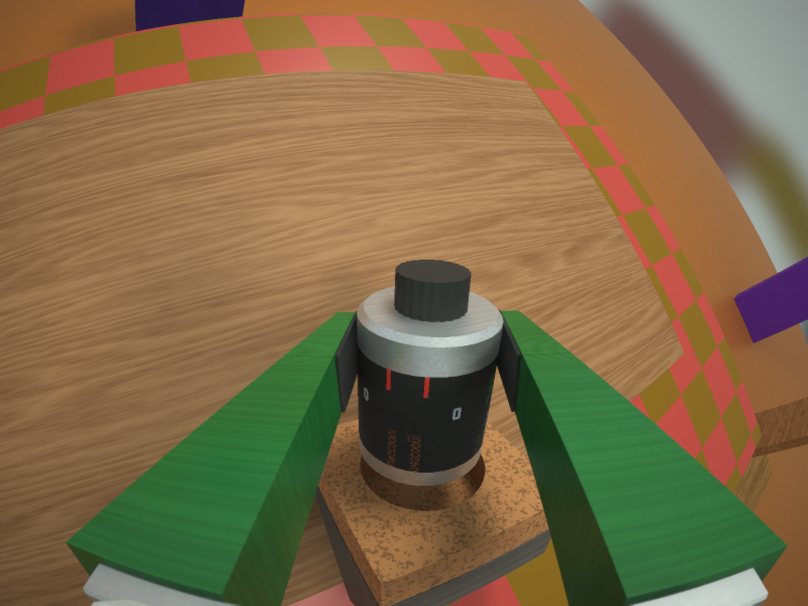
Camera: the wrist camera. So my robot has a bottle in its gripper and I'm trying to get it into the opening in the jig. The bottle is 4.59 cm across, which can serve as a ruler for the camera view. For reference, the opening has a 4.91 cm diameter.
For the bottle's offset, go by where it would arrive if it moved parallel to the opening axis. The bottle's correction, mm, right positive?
1.7 mm
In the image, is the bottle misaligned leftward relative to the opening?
Yes
